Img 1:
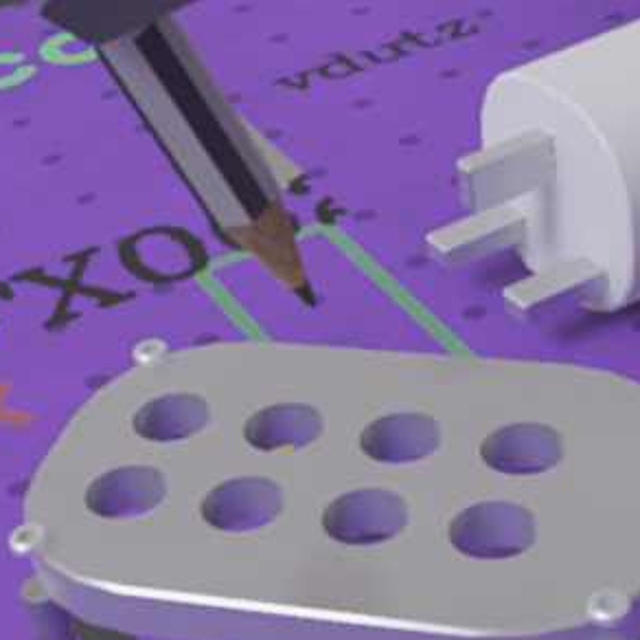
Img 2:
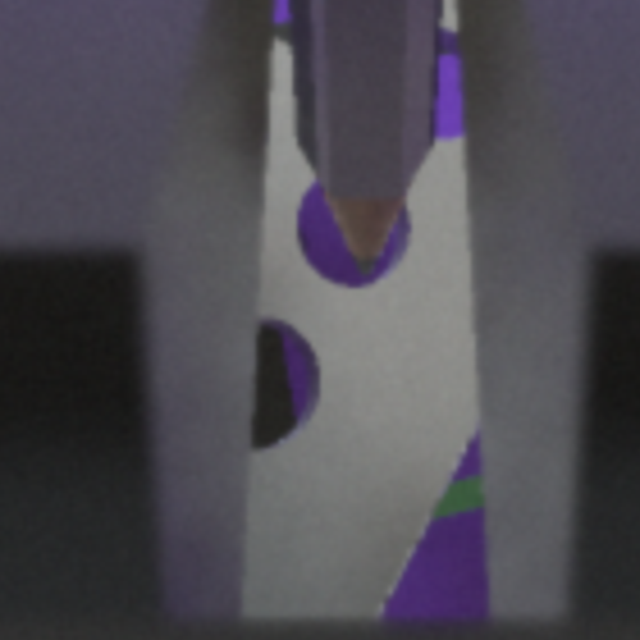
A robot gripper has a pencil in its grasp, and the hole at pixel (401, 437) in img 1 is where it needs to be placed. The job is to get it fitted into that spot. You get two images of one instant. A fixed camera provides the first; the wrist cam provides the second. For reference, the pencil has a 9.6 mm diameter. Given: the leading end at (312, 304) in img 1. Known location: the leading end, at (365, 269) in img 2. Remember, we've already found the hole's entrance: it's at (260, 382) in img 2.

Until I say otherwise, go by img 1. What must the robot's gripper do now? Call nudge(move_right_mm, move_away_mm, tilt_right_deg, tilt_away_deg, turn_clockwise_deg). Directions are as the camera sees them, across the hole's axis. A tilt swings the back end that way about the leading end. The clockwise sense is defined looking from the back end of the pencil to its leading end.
nudge(8.0, -4.4, 17, 14, 0)
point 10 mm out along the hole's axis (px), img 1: (392, 368)
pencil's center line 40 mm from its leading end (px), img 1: (155, 64)
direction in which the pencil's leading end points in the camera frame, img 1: [0.41, 0.62, 0.67]
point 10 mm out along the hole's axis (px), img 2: (276, 375)
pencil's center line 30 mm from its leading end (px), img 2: (365, 56)
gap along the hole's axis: 17.4 mm
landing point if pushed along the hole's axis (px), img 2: (329, 292)
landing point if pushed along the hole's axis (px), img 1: (331, 425)
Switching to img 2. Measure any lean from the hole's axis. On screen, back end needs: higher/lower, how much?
Lower, 19°
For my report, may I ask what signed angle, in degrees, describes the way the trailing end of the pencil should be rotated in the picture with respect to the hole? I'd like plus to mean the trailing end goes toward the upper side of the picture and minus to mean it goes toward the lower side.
-19°
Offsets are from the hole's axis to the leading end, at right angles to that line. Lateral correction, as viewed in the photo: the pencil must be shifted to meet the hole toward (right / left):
Left
